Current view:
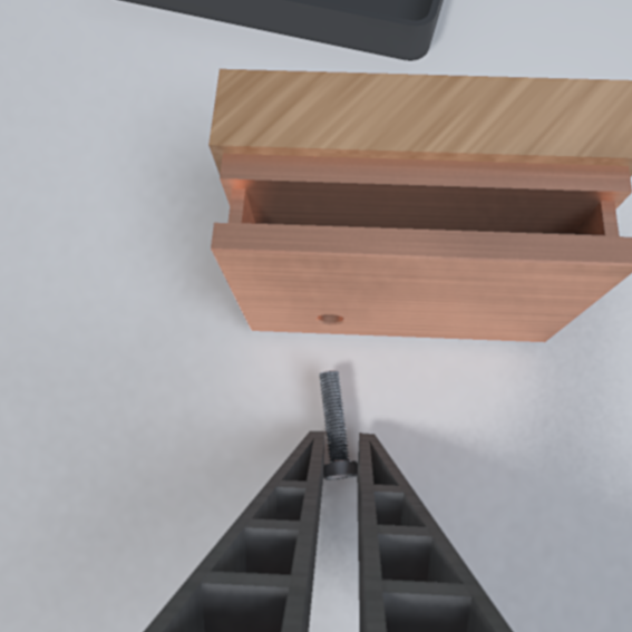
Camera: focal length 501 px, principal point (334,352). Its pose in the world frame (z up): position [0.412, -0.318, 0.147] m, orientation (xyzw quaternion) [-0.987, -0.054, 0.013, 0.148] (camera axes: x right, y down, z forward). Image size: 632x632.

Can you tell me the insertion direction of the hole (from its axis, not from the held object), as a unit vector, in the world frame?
[-0.07, 1.00, 0.00]
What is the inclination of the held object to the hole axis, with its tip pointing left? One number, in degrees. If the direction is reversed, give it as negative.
9.4
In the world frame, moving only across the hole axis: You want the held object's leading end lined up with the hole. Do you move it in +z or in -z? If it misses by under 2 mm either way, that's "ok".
+z
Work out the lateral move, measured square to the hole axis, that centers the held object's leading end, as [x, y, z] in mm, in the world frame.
[-0.1, 0.0, 4.4]
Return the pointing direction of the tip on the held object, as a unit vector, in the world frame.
[-0.23, 0.97, 0.00]
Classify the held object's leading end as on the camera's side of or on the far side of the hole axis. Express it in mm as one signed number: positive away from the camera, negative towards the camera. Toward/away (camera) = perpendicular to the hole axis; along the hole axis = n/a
4.4
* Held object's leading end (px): (328,372)
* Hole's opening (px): (330,319)
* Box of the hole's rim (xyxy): [317, 314, 343, 324]
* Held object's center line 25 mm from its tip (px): (339,463)
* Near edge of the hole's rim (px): (330,315)
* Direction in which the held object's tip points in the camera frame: [-0.12, -0.95, 0.29]
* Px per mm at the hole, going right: 3.6
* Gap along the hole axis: 14.2 mm
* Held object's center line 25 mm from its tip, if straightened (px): (324,463)
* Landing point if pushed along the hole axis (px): (331,325)
